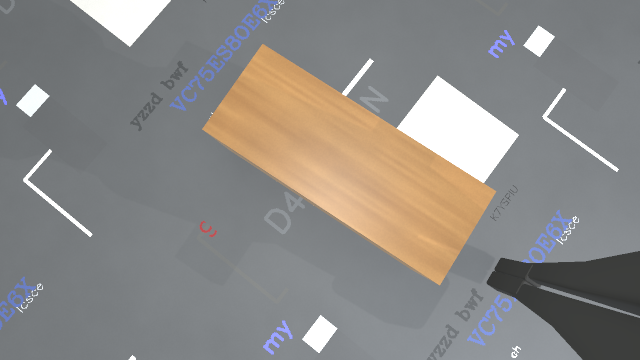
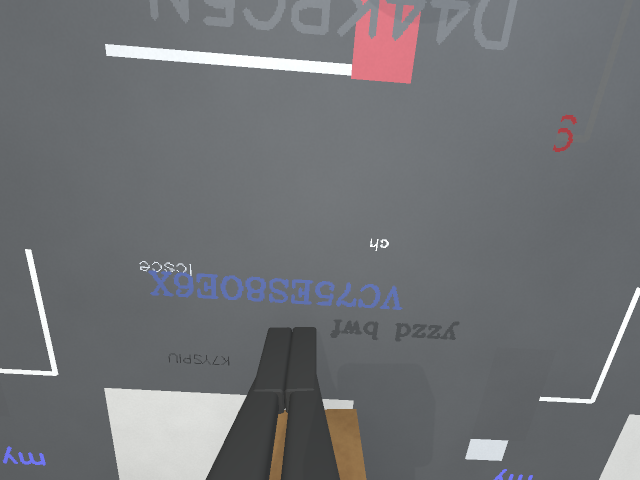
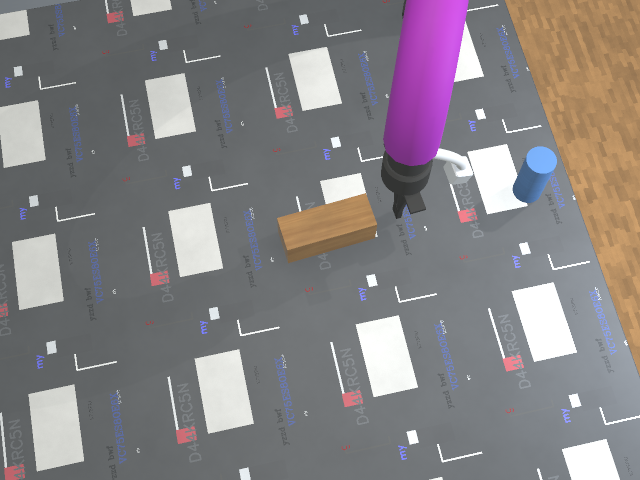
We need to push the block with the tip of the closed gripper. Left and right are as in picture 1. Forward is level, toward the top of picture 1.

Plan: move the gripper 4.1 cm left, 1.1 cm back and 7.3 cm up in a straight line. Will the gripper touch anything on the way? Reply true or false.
false
